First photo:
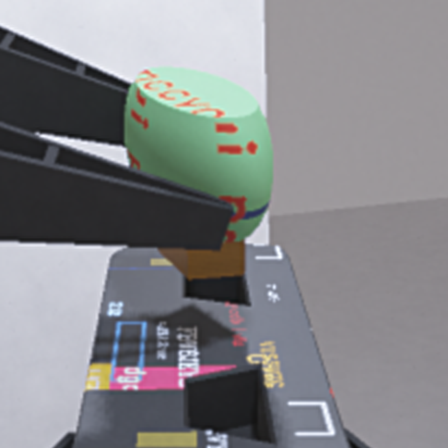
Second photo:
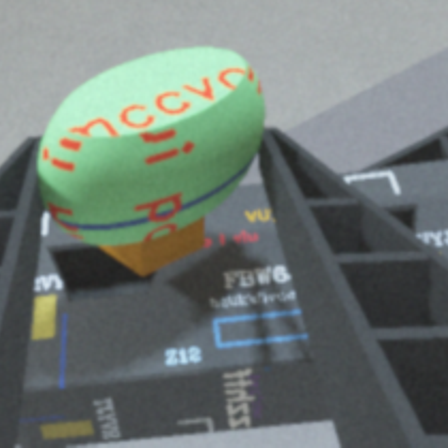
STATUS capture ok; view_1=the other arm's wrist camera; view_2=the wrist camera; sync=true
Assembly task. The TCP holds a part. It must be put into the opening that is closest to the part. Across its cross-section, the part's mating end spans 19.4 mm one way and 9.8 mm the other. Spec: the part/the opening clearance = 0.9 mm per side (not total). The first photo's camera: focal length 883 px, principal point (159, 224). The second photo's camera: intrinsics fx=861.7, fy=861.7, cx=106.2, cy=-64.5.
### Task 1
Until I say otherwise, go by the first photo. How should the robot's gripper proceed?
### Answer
Tilt the part's tail end 6° away from the camera, pivoting on its tip. Turn it 27° clockwise, as seen from its tail end. Shift the part 3.6 mm right and 10.1 mm away from the camera. Then push it straight in.
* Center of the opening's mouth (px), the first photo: (214, 282)
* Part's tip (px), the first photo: (195, 259)
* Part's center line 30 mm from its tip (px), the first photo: (194, 106)
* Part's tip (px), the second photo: (158, 242)
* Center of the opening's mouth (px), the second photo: (108, 267)
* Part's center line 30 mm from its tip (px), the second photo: (155, 104)
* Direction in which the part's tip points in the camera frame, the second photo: [0.05, 0.88, 0.47]
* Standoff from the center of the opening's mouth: 9.0 mm
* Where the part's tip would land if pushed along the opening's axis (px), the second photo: (165, 278)
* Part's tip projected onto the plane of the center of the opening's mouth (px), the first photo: (196, 303)
